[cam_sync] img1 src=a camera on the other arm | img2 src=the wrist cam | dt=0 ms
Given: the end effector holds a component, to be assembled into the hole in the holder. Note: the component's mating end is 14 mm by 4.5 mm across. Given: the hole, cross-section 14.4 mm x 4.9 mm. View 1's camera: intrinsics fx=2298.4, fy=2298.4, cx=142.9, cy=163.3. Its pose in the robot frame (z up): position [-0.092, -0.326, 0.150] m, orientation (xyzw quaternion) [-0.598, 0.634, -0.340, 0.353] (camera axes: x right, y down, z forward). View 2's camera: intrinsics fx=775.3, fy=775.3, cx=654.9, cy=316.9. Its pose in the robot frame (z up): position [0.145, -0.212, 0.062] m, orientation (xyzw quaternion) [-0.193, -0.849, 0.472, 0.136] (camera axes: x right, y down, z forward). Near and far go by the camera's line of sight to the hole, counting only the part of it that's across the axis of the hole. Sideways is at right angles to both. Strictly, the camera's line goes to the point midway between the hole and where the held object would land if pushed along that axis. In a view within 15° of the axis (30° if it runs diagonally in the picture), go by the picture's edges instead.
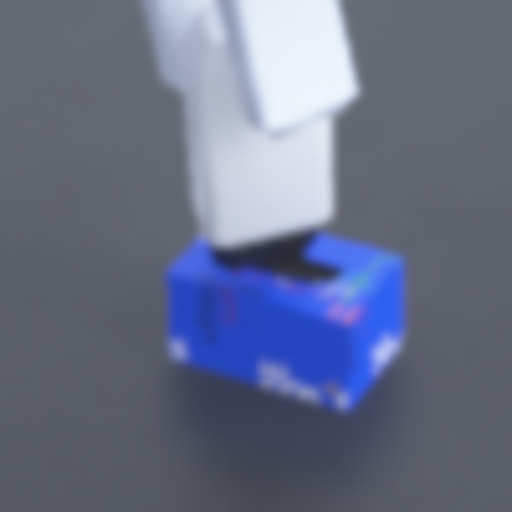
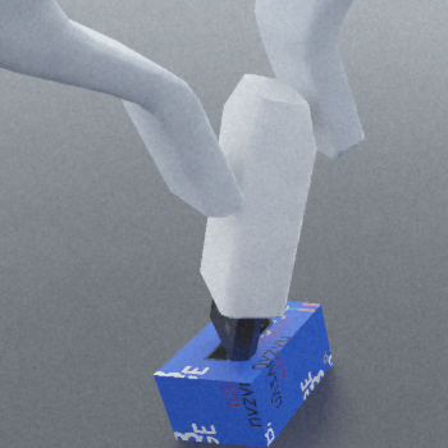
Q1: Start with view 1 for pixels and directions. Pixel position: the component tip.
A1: [265, 251]
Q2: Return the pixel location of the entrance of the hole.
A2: [284, 264]
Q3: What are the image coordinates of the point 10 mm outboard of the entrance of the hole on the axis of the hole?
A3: [284, 199]
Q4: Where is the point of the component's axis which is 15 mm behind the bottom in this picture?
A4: [260, 177]
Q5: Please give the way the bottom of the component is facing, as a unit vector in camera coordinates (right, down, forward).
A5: [0.08, 0.64, 0.77]
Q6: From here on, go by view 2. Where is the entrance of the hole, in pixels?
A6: [243, 336]
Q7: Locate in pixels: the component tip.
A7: [233, 339]
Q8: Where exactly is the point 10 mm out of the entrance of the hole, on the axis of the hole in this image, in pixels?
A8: [230, 287]
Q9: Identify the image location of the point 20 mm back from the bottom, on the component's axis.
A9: [251, 236]
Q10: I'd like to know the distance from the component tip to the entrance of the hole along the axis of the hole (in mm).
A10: 1.3
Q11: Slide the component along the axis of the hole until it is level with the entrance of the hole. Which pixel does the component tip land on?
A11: [235, 345]
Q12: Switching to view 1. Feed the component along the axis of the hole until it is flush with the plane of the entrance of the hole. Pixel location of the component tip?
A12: [265, 259]
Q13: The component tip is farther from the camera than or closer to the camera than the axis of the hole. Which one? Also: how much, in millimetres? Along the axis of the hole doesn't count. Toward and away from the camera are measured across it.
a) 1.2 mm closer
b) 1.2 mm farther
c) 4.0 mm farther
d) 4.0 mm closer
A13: b
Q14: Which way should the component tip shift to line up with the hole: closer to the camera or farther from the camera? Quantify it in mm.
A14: 1.2 mm closer
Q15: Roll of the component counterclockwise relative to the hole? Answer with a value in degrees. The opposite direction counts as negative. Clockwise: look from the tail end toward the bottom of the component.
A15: 43
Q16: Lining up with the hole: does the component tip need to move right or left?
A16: right
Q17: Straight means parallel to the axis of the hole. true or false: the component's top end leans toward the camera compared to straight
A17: true
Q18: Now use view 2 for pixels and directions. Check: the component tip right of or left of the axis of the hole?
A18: left
